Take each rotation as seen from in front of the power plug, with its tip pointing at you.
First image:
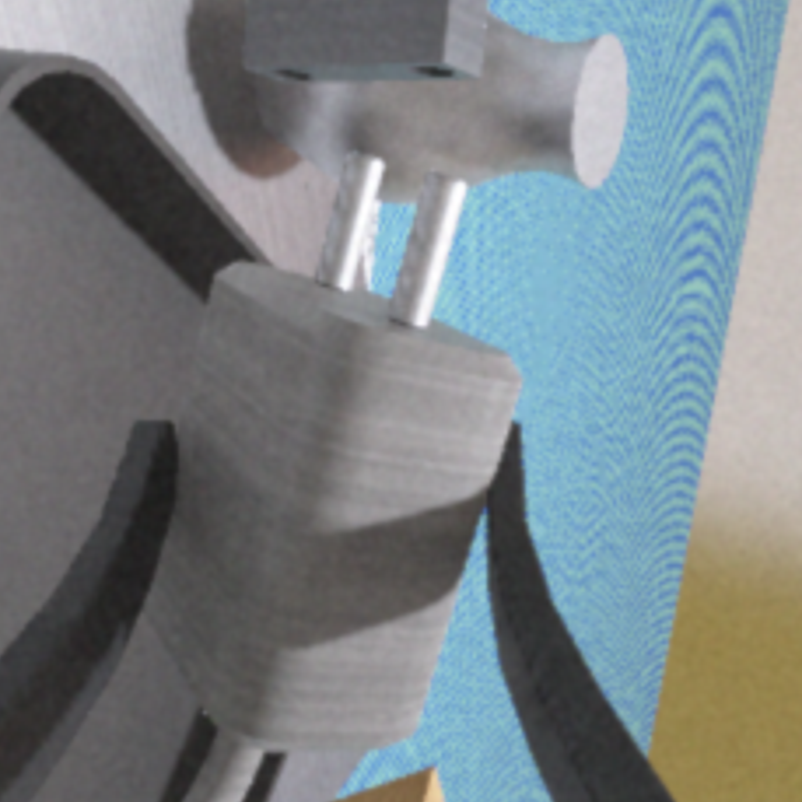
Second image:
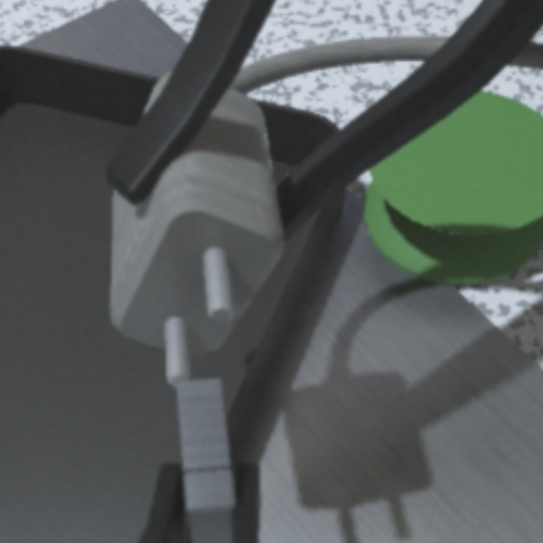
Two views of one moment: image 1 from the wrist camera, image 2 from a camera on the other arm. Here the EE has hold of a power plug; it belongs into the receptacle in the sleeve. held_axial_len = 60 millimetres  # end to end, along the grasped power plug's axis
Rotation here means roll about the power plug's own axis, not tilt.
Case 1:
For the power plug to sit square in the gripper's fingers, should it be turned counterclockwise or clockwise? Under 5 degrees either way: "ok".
clockwise
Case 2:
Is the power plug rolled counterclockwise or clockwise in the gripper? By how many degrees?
31 degrees counterclockwise
